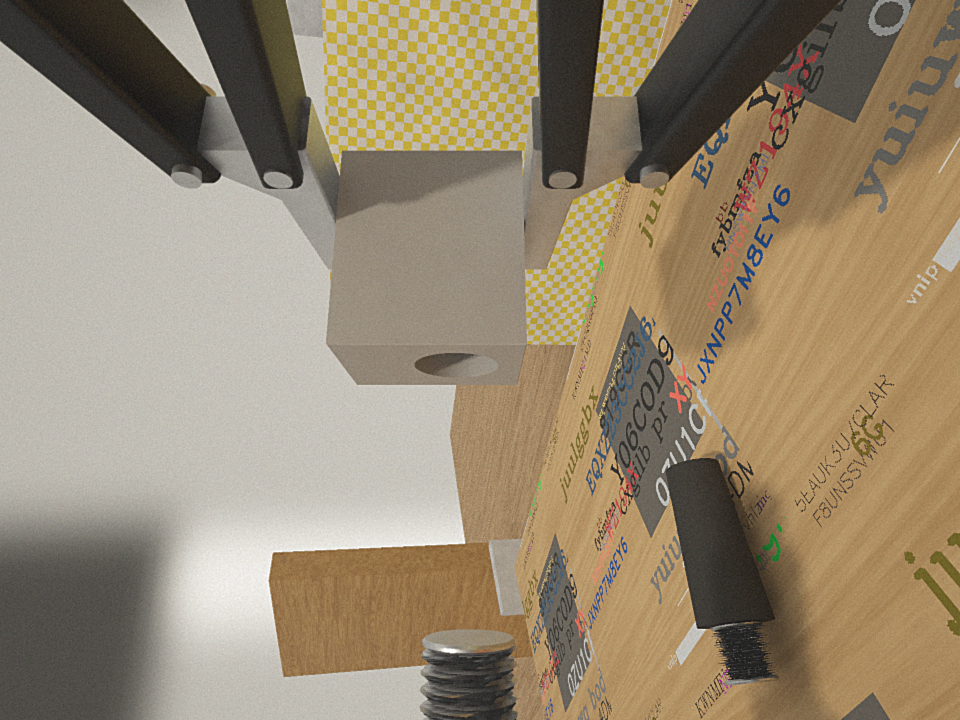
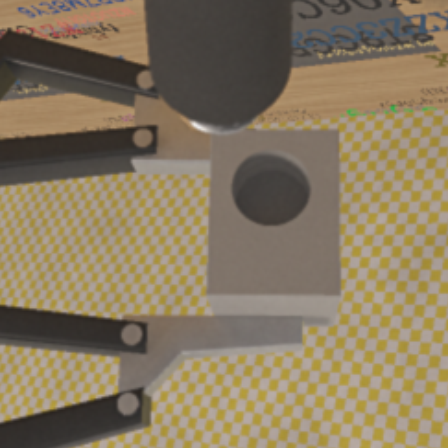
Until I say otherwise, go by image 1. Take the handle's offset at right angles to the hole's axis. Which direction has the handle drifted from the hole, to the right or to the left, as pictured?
It has drifted to the right.
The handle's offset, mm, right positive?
2.7 mm
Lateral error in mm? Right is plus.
2.7 mm
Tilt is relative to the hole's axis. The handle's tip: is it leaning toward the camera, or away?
toward
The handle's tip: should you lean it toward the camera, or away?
away
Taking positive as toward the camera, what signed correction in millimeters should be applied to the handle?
-7.7 mm
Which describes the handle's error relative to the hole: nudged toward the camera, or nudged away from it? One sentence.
It's nudged toward the camera.
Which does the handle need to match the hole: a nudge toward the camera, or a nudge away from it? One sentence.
It needs a nudge away from the camera.
